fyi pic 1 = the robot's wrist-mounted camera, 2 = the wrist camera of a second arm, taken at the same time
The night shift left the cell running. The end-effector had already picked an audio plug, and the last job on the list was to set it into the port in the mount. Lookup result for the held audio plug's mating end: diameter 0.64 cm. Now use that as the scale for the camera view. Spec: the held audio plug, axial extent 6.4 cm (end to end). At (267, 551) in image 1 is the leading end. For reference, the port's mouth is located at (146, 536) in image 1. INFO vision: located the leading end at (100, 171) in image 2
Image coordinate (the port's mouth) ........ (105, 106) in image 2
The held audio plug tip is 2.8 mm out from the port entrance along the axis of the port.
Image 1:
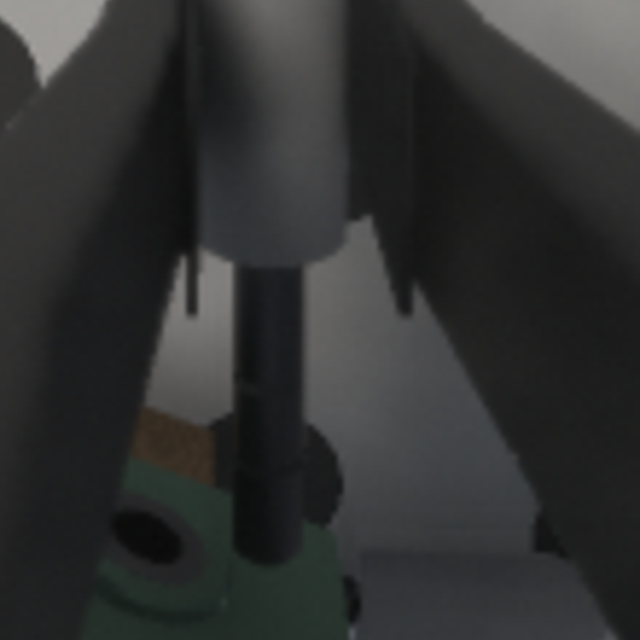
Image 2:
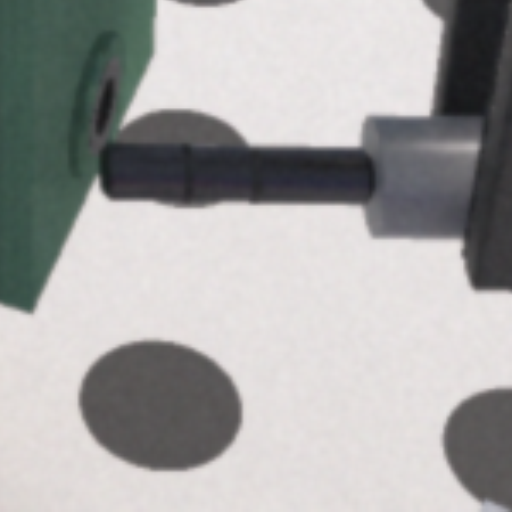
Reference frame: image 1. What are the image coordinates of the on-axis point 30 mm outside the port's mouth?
(273, 245)

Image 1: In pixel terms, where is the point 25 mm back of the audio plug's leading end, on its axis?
(269, 288)

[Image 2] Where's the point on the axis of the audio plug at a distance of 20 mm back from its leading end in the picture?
(280, 174)

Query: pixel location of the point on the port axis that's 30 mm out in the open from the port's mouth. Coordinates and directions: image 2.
(364, 174)

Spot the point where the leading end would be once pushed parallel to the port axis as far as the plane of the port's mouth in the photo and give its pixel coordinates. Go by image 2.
(76, 164)

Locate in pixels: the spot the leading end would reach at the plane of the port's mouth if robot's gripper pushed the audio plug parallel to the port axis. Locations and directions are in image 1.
(255, 578)

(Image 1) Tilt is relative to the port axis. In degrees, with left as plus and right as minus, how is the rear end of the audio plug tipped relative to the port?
+21.4°

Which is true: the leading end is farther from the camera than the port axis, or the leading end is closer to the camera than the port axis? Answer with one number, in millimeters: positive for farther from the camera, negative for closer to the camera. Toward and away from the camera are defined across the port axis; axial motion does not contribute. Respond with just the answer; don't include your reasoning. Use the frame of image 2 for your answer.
-7.8

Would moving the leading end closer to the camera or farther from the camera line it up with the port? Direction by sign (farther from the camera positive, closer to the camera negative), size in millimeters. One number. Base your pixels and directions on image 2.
7.8
